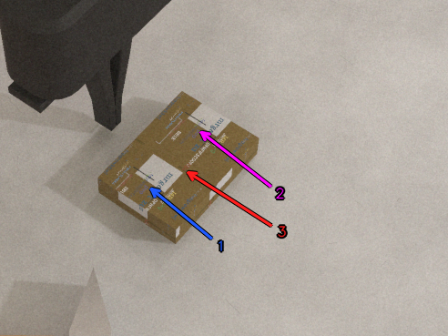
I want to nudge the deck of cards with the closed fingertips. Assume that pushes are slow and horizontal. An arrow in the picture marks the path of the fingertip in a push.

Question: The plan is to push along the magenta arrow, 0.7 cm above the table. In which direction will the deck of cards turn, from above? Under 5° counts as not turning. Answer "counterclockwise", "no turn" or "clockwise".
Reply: counterclockwise
